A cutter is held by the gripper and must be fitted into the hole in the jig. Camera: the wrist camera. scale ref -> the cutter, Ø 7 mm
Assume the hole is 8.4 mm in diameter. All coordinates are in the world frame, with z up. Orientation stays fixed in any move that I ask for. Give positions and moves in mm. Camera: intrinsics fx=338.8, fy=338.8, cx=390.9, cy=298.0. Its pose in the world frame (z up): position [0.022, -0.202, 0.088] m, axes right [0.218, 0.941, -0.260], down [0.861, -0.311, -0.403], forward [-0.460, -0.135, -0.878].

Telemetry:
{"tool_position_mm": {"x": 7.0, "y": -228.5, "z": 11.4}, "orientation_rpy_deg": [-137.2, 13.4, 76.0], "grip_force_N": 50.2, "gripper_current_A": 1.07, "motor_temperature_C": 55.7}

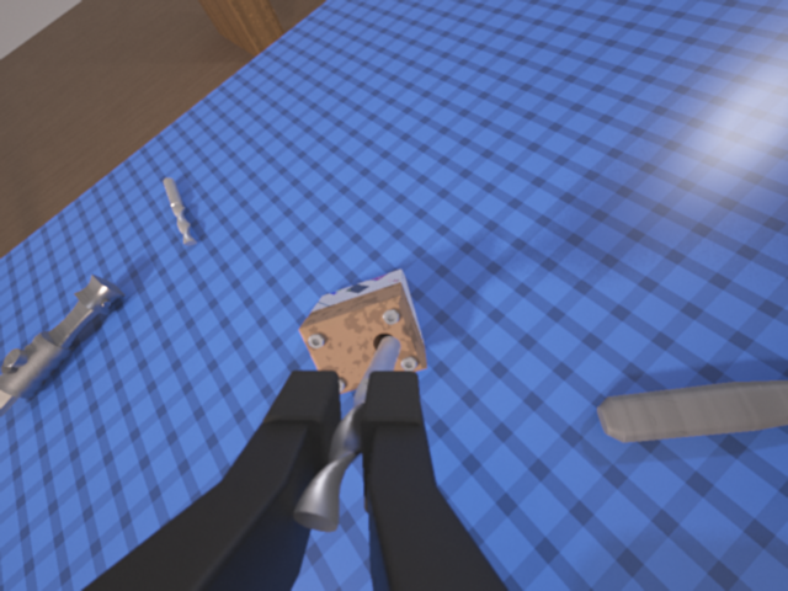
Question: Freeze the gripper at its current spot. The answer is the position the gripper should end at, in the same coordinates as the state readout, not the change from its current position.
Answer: {"x": 7.0, "y": -228.5, "z": 11.4}

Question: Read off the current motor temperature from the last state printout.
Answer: 55.7 C
